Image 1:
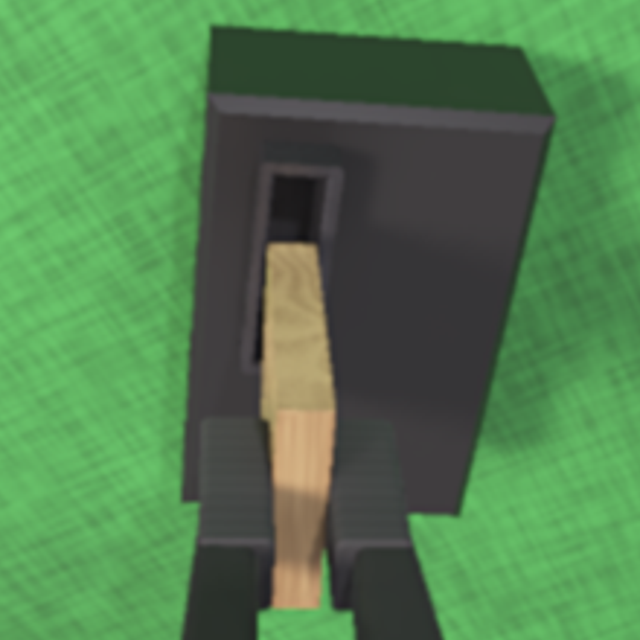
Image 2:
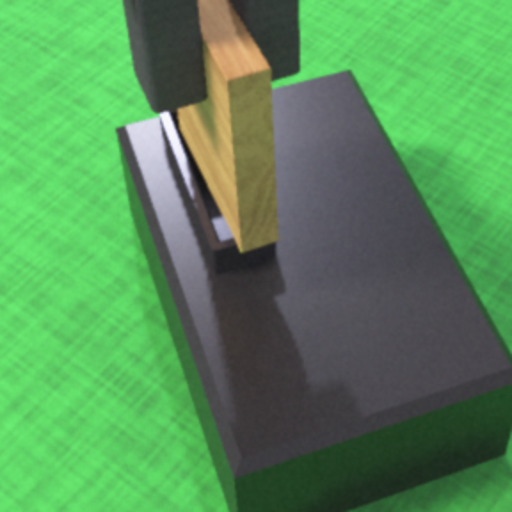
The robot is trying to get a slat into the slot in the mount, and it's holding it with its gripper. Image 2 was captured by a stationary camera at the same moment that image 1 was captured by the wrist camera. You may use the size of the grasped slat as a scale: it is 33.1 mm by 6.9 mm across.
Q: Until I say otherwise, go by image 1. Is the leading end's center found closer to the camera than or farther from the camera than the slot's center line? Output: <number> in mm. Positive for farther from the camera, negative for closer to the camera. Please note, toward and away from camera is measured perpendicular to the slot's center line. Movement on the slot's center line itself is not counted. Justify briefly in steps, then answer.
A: Image 1: leading end at [287, 337], slot at [289, 276]
Image 2: leading end at [227, 182], slot at [214, 166]
Let g be the gap along the axis, d the offset away from image 1's camera, and s the offset to the right in image 1
s ≈ -1.0 mm
In image 1 it looks 9.4 mm out along the axis: 0.55 g + 0.84 d = 9.4
In image 2 it looks -3.1 mm out along the axis: 0.67 g - 0.69 d + 0.27 s = -3.1
Solving: g = 4.4 mm, d = 8.3 mm
Answer: +8.3

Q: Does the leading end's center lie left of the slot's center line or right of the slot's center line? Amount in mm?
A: left, 1.0 mm

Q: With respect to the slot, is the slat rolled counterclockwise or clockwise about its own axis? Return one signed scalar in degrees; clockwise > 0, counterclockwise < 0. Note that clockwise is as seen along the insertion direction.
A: -3

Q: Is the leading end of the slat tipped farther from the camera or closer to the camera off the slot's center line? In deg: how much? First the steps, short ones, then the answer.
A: Leading end at [287, 337]
30 mm back along its center line: [296, 464]
If it were straight, that would be at [295, 469]
The difference has a component of 5.1 px closer to the camera
At about 5.62 px/mm, that's 5.1 / 5.62 = 0.9 mm
Its tail end leans asin(0.9 / 30) = 2° that way, so its leading end points farther from the camera
Answer: farther, 2°
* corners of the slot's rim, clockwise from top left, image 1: [273, 176], [328, 179], [303, 366], [254, 363]
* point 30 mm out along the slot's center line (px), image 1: [298, 399]
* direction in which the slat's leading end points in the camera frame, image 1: [0.00, -0.53, 0.85]
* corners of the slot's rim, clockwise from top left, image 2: [170, 111], [208, 101], [262, 227], [220, 239]
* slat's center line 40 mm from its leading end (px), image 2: [211, 9]
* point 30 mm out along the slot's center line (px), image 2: [203, 49]
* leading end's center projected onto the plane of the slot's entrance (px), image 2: [228, 198]
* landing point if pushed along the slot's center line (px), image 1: [286, 320]
